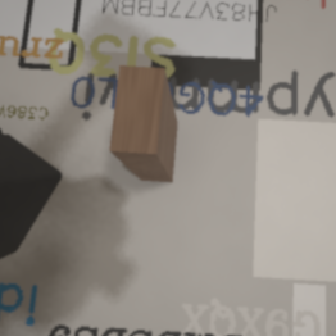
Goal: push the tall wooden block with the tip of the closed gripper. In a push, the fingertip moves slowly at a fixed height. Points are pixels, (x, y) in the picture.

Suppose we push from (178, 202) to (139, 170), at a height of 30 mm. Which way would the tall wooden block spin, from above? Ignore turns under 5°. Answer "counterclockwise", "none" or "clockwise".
clockwise
